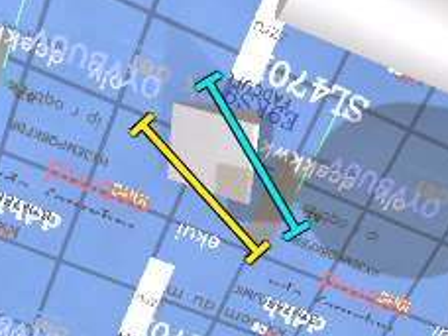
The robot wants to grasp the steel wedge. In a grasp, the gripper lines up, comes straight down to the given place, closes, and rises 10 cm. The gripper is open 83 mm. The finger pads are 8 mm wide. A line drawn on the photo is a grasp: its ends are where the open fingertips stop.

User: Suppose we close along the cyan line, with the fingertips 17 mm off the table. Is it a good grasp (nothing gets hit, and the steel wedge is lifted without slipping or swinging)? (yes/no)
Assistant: no
